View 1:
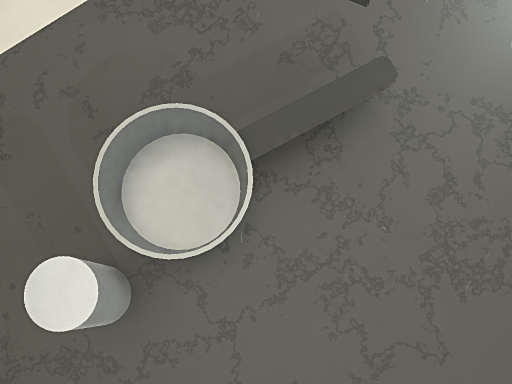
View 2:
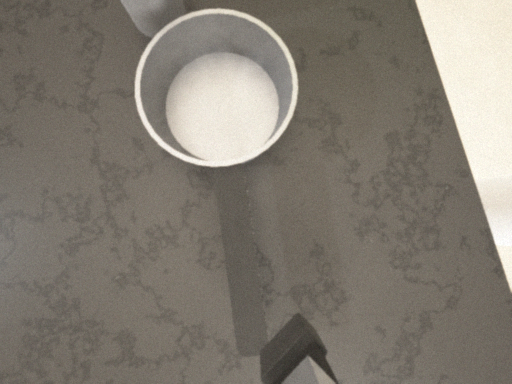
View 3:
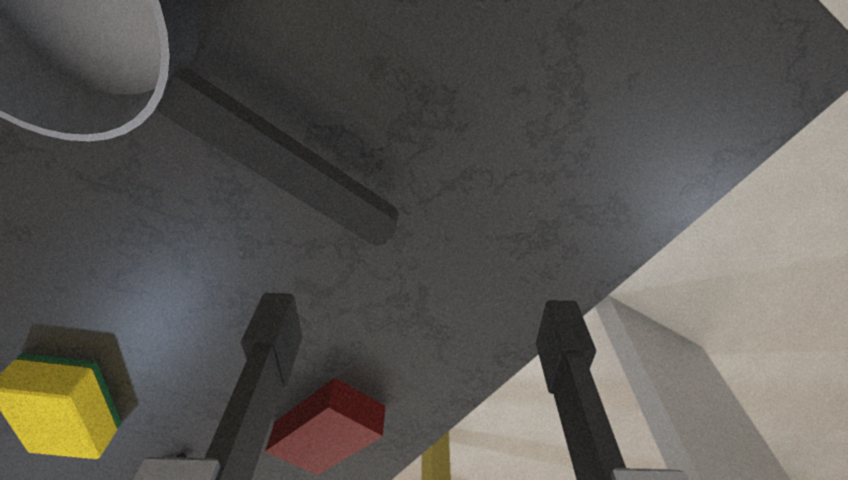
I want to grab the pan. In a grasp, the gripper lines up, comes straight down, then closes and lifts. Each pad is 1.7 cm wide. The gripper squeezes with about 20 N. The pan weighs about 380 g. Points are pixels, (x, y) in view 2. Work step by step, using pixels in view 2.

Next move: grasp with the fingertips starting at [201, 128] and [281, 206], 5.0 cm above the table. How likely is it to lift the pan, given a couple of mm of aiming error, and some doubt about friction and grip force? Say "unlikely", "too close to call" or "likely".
Way in: clear.
Between the pads: nothing. They close 0.4 cm short of it.
Answer: unlikely
